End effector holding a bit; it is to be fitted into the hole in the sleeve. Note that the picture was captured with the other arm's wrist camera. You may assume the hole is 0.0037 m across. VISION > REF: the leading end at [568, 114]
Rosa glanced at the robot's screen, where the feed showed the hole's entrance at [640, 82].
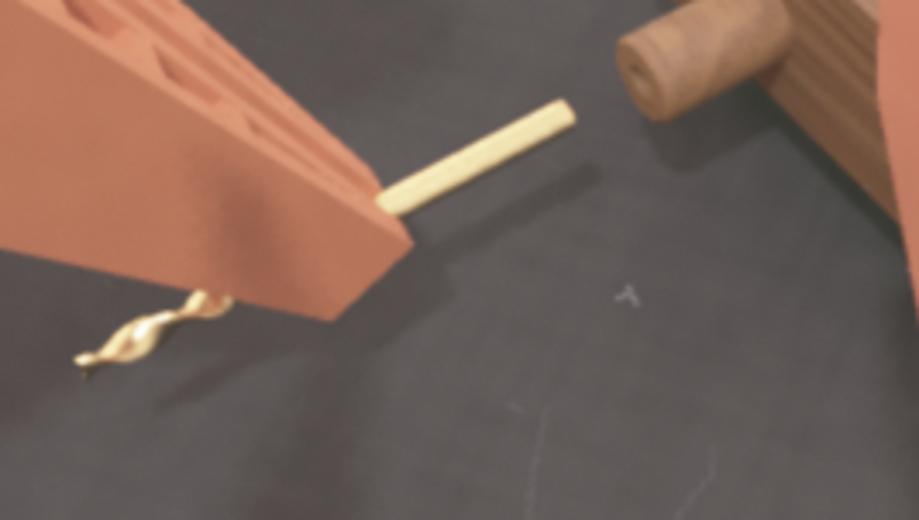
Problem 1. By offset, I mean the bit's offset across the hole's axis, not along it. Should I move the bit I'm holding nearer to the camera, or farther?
I should move it nearer.

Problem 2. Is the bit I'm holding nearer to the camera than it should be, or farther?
It's farther than it should be.

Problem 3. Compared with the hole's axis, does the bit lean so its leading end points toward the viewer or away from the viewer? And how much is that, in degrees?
0°

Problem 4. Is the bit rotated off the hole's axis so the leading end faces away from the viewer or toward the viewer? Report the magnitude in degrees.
0°

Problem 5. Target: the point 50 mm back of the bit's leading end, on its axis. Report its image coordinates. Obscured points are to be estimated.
[101, 359]

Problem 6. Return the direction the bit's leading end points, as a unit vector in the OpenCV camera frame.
[0.82, -0.42, 0.39]

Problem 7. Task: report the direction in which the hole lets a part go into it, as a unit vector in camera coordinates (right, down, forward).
[0.82, -0.42, 0.39]

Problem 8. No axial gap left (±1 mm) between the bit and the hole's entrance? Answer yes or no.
no

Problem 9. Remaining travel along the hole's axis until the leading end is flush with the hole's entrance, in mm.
7 mm

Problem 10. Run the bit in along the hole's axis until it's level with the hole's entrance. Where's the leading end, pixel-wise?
[630, 81]

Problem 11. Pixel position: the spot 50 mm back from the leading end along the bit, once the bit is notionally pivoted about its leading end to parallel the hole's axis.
[101, 359]
